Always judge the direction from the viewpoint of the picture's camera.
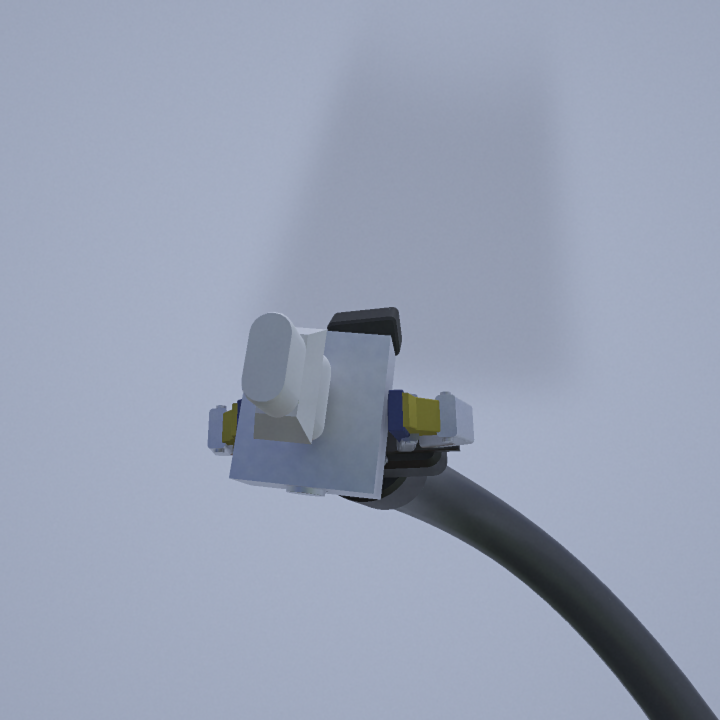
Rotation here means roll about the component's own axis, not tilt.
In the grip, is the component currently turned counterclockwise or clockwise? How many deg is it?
clockwise, 8 deg
